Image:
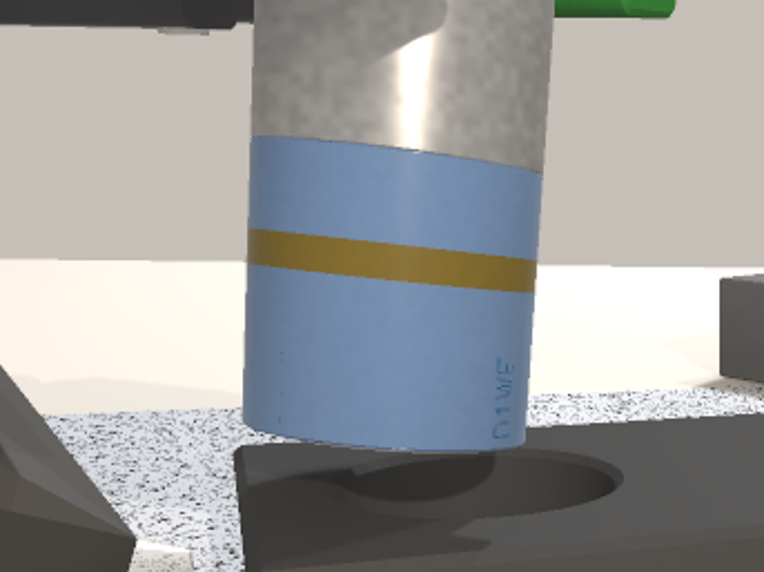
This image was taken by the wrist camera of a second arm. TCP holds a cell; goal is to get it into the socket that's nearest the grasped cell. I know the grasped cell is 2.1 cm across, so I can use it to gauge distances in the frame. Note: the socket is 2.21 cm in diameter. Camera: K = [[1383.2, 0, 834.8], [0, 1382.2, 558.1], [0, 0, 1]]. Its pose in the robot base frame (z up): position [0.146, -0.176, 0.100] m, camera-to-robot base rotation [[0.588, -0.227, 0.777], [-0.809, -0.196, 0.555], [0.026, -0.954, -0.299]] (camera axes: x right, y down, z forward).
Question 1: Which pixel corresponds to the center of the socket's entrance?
(478, 479)

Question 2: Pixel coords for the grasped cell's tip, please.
(387, 434)

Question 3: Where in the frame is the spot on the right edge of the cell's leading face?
(524, 444)

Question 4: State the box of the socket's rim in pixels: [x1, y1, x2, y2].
[334, 449, 614, 516]

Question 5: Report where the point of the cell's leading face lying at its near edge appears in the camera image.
(385, 452)

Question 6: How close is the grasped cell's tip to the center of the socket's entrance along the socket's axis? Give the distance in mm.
4.3 mm

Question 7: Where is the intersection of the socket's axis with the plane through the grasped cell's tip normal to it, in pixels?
(475, 428)

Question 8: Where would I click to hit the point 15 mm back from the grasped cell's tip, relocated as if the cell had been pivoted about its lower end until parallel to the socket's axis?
(373, 238)

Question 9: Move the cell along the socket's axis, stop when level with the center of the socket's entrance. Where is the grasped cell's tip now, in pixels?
(391, 487)

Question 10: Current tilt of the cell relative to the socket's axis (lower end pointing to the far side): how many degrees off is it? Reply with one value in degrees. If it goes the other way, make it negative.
-5

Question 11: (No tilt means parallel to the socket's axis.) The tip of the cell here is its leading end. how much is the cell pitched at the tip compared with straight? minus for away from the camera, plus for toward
+5°

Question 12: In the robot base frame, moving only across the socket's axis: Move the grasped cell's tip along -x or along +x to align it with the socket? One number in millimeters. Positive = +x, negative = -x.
6.1

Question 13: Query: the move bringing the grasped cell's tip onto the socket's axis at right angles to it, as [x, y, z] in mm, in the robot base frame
[6.1, -3.1, 0.0]

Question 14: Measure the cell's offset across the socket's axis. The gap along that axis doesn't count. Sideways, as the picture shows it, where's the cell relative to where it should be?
Too far left

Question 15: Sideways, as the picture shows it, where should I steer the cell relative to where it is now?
Further right

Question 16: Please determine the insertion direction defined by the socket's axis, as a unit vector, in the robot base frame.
[0.00, 0.00, -1.00]

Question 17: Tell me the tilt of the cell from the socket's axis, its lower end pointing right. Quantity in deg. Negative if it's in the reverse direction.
-6

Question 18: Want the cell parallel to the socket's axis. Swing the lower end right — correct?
Yes

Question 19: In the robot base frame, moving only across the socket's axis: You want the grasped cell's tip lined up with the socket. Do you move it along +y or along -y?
-y
